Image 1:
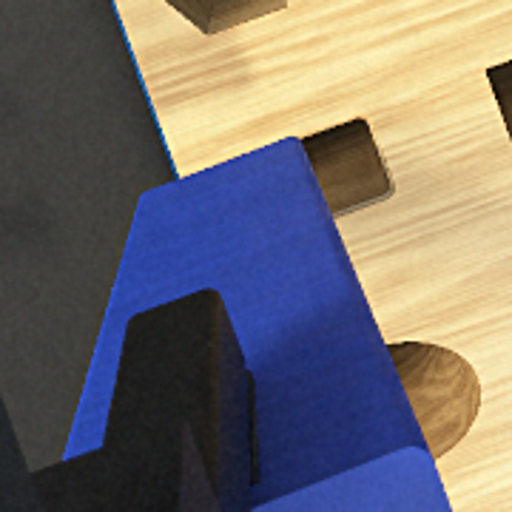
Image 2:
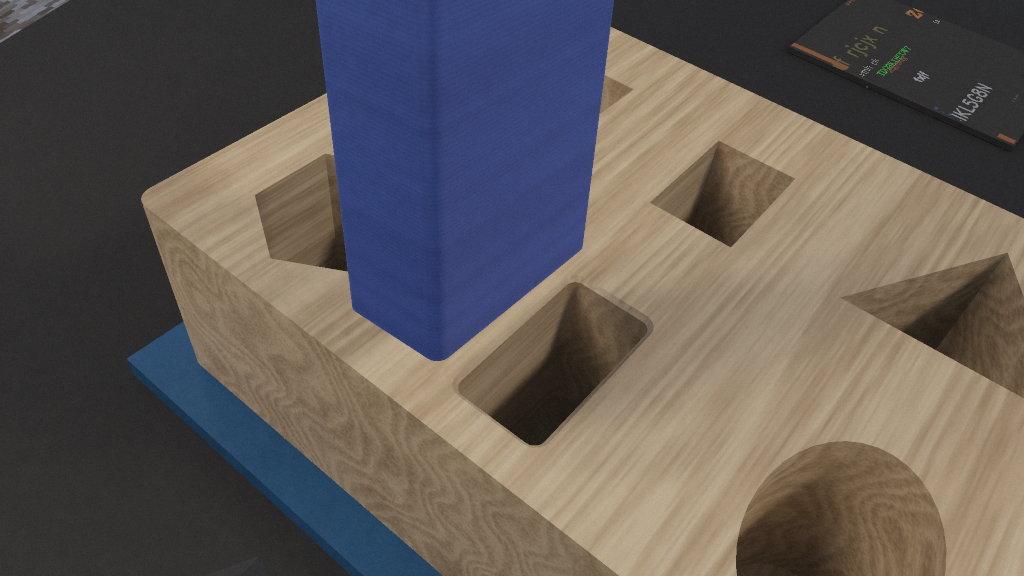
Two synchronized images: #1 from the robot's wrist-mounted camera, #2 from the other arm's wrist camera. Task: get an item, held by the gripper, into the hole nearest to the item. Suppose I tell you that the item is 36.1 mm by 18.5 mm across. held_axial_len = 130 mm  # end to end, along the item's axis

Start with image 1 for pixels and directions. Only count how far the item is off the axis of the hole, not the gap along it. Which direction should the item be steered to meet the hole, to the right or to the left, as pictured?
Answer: It should be steered to the right.
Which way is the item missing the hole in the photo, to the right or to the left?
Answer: It's missing it to the left.
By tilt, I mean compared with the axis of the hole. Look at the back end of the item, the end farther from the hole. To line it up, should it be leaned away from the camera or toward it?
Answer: Away
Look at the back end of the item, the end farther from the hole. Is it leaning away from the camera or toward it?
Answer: Toward it
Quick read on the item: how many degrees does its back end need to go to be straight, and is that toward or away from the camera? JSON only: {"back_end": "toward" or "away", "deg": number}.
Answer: {"back_end": "away", "deg": 6}
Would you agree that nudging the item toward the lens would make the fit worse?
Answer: Yes
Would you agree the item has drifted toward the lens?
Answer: Yes
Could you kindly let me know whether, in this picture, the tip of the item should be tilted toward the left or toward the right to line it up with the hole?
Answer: The tip should be tilted toward the right.
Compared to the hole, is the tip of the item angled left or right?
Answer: Left.
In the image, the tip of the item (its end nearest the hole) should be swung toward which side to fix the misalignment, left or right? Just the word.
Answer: right
